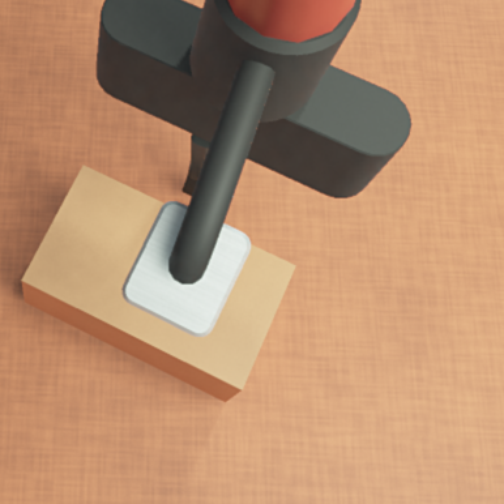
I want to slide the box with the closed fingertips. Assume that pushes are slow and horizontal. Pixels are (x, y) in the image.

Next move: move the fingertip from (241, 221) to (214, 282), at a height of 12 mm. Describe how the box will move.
It slides, and turns clockwise by about 15° (seen from above).

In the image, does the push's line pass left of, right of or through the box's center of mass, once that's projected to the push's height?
Right of it

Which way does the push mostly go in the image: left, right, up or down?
down
